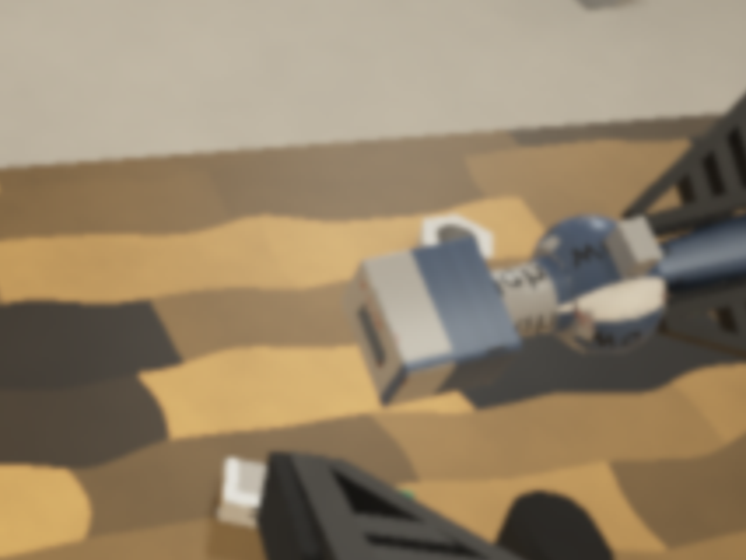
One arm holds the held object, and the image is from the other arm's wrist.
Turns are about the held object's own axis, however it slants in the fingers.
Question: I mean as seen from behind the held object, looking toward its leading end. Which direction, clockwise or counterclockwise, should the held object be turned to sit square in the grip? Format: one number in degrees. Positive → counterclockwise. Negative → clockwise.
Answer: 17
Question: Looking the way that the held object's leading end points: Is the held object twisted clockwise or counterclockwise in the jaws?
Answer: clockwise
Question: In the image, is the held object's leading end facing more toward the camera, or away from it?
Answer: toward
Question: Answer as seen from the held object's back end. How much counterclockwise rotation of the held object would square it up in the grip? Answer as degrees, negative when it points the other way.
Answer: 17
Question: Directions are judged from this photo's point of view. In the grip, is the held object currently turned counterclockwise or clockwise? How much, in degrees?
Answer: 17° counterclockwise
